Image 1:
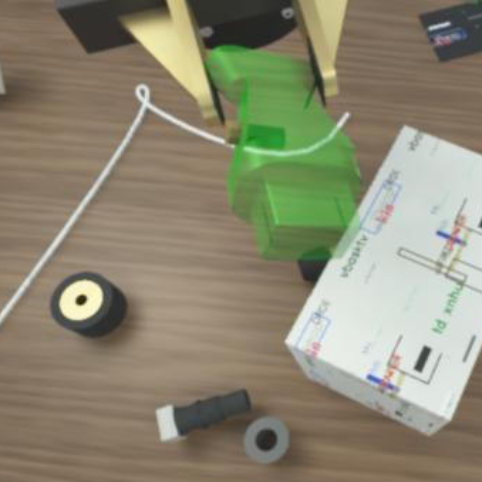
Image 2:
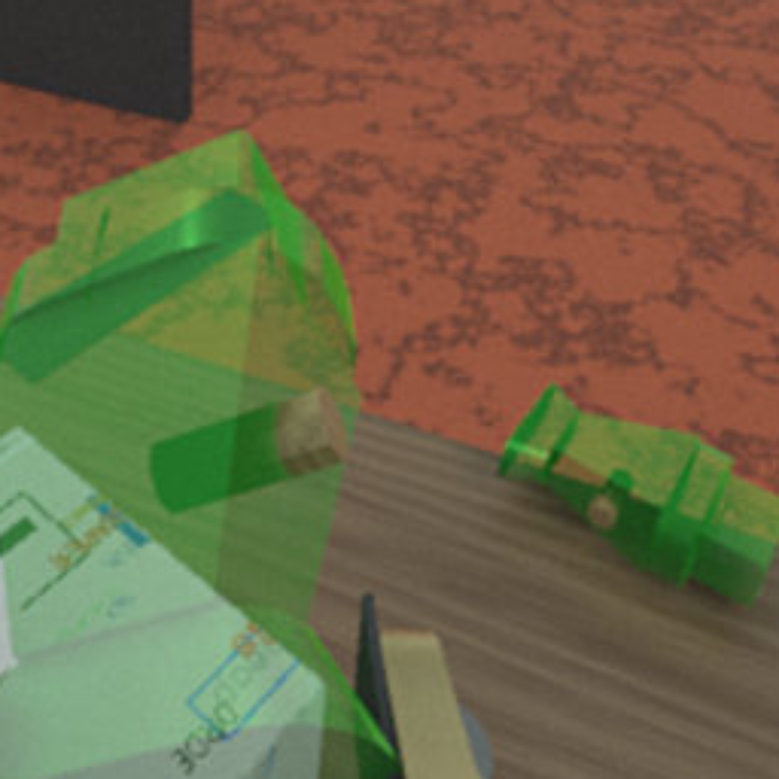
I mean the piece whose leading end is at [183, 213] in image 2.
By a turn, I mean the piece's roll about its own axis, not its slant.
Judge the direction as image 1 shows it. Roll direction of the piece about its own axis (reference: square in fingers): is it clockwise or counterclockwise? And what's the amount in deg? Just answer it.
27° clockwise
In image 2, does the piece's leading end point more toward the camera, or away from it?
Away
